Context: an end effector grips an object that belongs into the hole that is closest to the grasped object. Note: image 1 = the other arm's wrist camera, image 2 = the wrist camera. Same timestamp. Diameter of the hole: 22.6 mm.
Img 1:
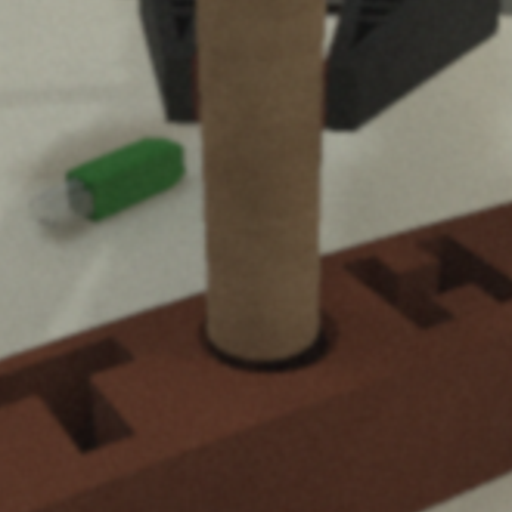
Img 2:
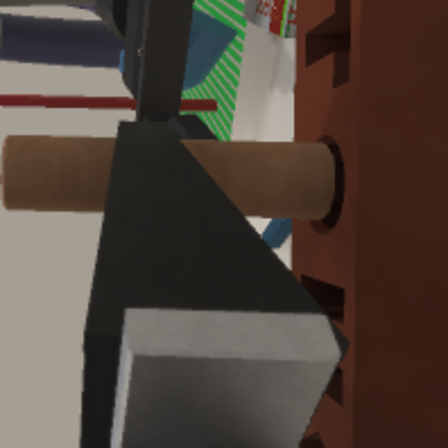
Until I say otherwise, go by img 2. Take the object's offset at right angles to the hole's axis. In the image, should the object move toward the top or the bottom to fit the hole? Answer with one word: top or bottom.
bottom
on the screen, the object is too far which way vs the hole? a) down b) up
b
